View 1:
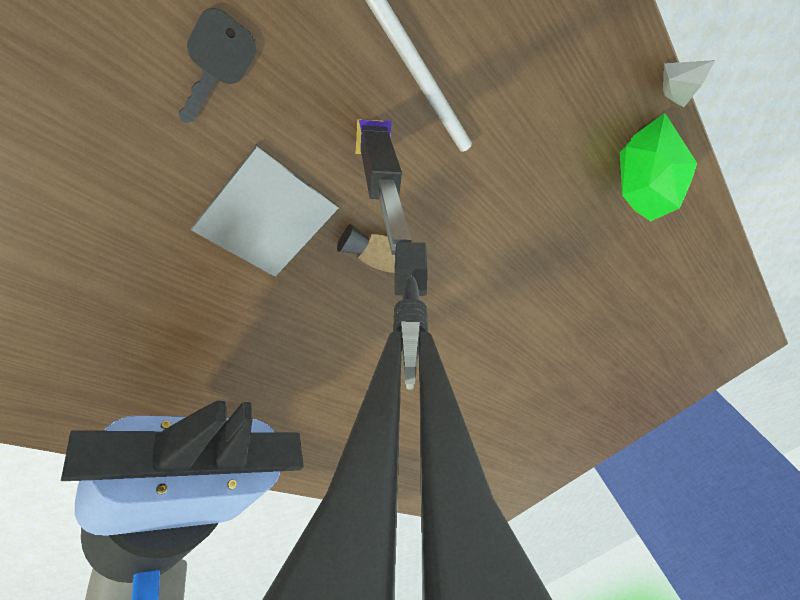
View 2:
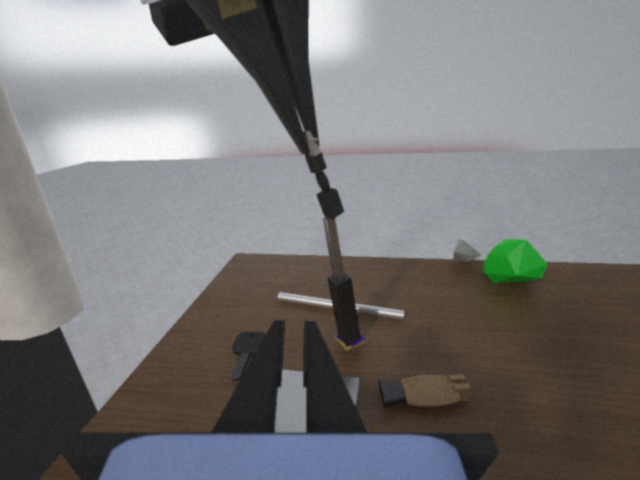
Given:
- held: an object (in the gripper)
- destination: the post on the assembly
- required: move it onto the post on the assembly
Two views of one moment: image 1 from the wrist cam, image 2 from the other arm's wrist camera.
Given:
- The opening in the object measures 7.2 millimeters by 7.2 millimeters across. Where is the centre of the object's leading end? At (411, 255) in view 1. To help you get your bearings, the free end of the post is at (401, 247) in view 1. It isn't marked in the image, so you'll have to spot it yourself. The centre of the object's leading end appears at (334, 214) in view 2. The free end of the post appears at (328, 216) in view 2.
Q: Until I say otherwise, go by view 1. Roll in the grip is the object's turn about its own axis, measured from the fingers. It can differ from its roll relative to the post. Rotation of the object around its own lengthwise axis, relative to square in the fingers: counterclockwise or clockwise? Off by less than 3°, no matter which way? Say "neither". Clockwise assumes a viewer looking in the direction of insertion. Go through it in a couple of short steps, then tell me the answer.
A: Across its leading end, its midline runs from (396, 254) to (425, 255)
Square in the fingers, that would run from (396, 254) to (425, 255)
So it's rolled about 0°
=> neither
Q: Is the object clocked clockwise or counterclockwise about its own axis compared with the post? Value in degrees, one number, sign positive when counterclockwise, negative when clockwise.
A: 7
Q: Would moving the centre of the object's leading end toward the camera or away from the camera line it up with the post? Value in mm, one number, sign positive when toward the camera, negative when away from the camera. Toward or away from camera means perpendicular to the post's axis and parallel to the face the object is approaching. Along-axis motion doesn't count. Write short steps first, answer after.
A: View 1: leading end at (411, 255), post at (401, 247)
View 2: leading end at (334, 214), post at (328, 216)
Let g be the gap along the axis, d the offset away from view 1's camera, and s the offset to the right in view 1
s ≈ 2.6 mm
In view 1 it looks 3.5 mm out along the axis: 0.56 g + 0.83 d - 0.01 s = 3.5
In view 2 it looks 0.9 mm out along the axis: 0.92 g - 0.28 d + 0.29 s = 0.9
Solving: g = 1.2 mm, d = 3.4 mm
=> 3.4
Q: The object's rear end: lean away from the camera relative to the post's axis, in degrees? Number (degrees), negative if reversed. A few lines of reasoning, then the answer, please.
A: Leading end at (411, 255)
50 mm back along its center line: (410, 351)
If it were straight, that would be at (439, 354)
The difference has a component of 9.1 px toward the camera
At about 2.44 px/mm, that's 9.1 / 2.44 = 3.7 mm
Its rear end leans asin(3.7 / 50) = 4° that way, so its leading end points away from the camera
=> -4
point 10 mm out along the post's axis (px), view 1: (405, 263)
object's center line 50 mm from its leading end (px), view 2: (310, 145)
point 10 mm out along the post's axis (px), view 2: (326, 203)
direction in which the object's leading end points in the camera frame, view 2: [0.32, 0.81, 0.50]
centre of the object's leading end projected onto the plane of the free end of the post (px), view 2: (334, 215)
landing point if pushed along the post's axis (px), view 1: (410, 253)
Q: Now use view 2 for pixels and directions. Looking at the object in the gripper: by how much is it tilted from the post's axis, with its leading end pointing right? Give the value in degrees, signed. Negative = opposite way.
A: 9
